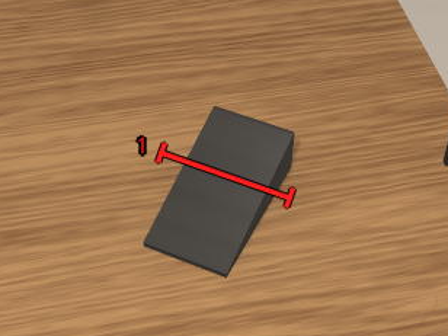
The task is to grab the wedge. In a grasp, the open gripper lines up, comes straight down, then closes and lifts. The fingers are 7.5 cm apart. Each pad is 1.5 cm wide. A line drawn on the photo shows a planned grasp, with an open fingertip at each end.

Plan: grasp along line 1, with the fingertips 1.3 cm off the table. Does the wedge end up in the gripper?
Yes
